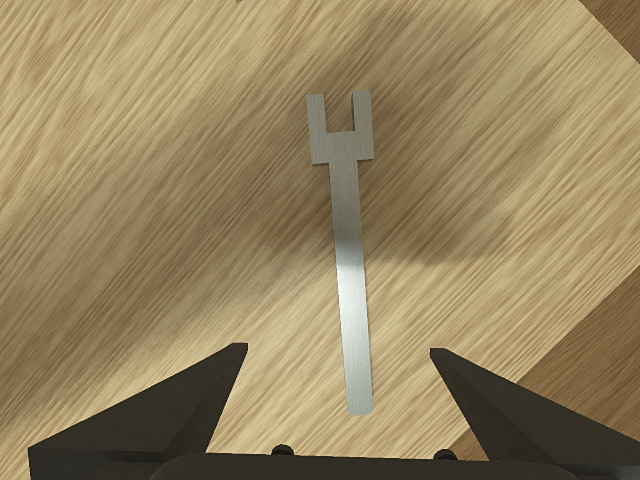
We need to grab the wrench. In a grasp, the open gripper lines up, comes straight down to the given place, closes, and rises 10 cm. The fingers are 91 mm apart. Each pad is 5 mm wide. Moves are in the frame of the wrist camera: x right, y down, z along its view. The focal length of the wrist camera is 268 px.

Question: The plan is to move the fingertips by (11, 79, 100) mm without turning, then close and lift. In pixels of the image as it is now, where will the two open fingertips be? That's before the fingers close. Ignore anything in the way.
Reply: (291, 390) and (395, 393)

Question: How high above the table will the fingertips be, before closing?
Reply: 4 mm

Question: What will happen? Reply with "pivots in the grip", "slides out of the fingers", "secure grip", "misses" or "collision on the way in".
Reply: pivots in the grip

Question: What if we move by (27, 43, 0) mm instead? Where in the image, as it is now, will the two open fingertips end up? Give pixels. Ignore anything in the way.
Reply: (301, 431) and (484, 437)

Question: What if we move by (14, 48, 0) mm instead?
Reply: (275, 442) and (457, 447)
